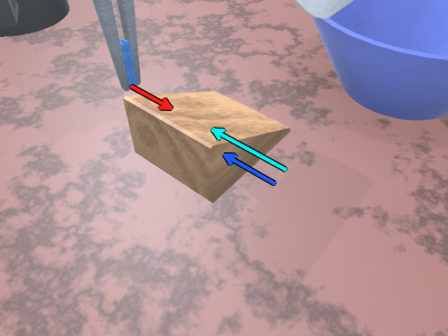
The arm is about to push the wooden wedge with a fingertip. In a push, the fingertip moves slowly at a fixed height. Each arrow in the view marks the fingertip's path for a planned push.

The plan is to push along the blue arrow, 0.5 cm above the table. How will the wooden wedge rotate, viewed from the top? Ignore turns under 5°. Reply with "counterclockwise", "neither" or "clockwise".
neither
